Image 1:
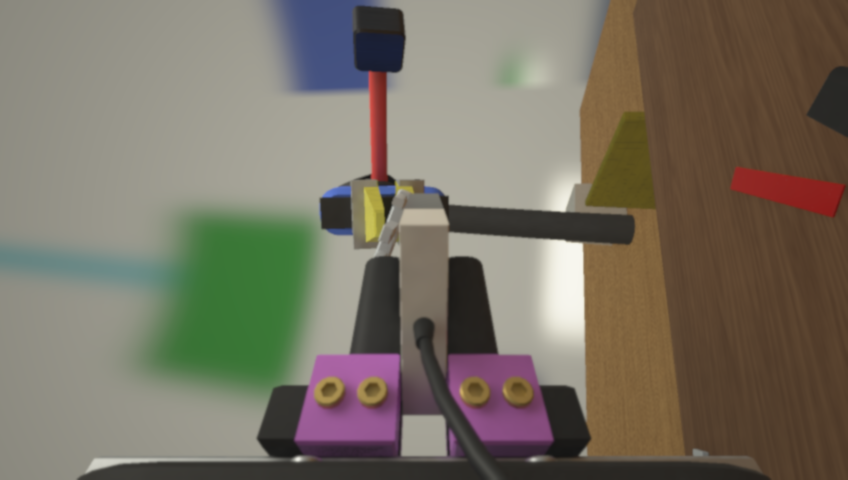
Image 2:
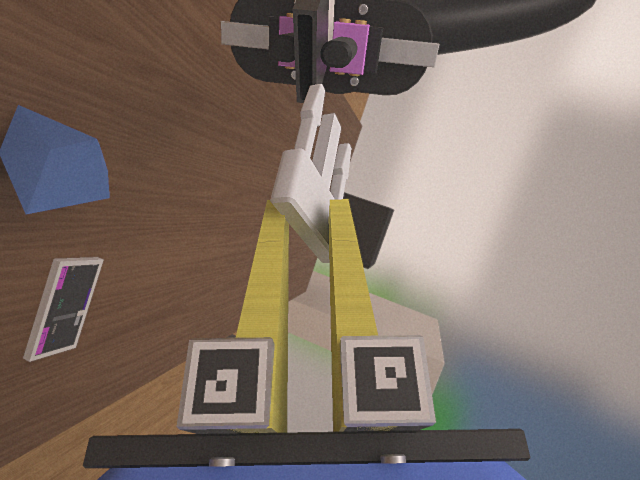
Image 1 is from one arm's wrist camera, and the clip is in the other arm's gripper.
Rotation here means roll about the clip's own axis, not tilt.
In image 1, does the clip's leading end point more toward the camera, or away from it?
toward
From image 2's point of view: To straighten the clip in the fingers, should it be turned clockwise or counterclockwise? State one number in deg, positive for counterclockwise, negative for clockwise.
-22
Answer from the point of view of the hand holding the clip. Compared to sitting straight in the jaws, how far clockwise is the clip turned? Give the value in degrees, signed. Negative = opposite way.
-22
